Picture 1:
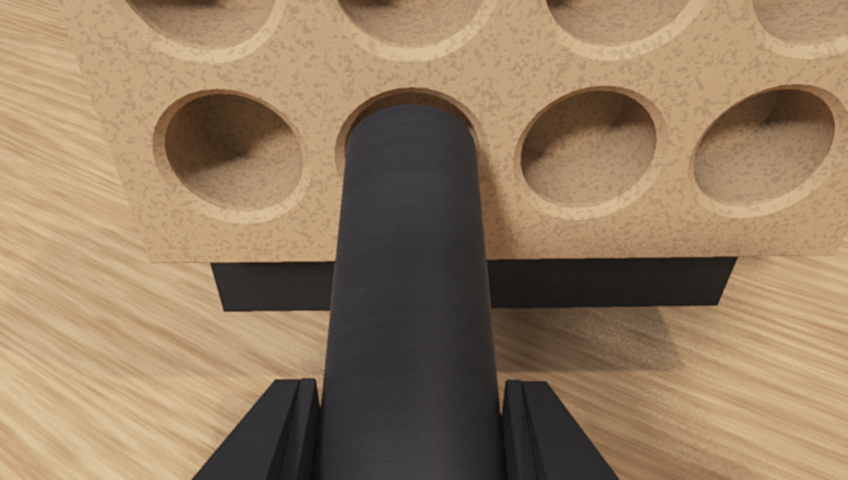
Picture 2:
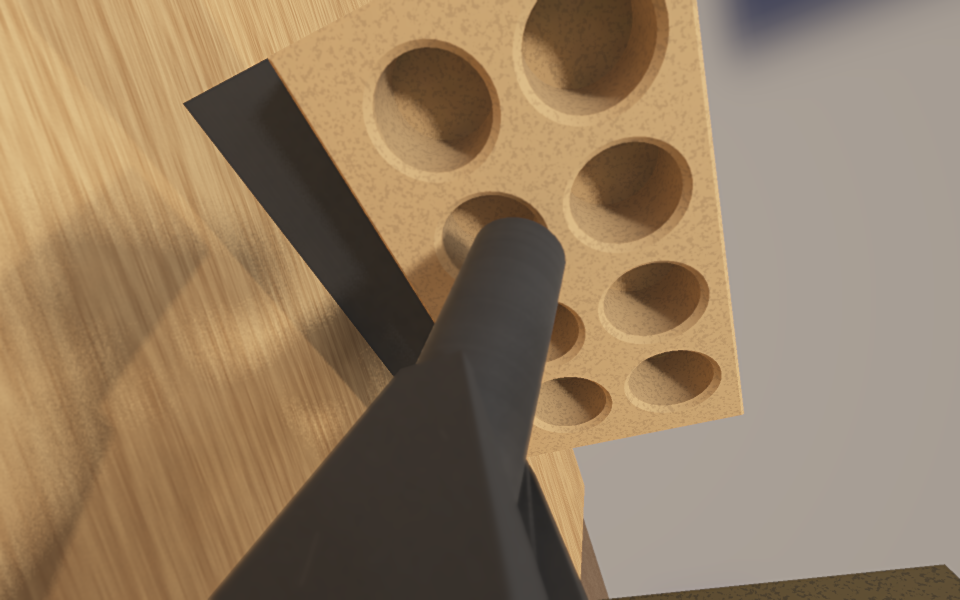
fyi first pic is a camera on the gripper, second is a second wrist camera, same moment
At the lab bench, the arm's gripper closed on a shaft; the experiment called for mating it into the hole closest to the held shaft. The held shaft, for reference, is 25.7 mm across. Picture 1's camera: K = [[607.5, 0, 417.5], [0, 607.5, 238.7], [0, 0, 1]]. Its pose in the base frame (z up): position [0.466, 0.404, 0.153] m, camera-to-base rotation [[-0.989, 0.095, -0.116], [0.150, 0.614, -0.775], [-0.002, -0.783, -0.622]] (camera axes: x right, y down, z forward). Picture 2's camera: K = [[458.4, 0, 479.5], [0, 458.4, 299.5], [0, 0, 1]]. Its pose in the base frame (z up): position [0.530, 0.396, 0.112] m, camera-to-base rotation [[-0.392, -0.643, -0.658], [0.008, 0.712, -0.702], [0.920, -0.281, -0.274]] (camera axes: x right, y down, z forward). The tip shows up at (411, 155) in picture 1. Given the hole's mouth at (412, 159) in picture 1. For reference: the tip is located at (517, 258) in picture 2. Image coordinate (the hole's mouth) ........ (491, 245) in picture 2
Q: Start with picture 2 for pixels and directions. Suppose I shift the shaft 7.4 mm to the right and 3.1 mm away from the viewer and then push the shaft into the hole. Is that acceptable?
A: Not yet. That move goes the wrong way. Tilt the shaft's back end 12 deg to the right and 4 deg toward the viewer, pivoting on its tip. Move the shaft 7.4 mm to the left and 3.1 mm away from the viewer. Then guide it straight in.
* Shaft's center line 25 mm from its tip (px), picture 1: (411, 256)
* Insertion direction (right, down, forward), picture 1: [-0.02, -0.62, 0.78]
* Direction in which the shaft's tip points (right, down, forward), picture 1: [0.00, -0.78, 0.62]
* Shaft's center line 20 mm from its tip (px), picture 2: (501, 307)
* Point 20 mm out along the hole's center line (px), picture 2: (489, 285)
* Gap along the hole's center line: 11.8 mm
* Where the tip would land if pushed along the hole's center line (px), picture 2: (517, 236)
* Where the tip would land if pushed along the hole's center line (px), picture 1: (410, 127)
